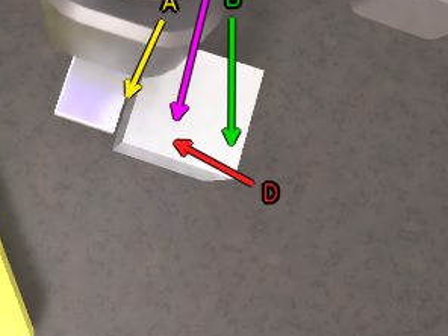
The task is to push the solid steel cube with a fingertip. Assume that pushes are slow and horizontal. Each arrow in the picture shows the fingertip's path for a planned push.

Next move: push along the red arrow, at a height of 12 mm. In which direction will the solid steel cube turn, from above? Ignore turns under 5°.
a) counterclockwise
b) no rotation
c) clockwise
c
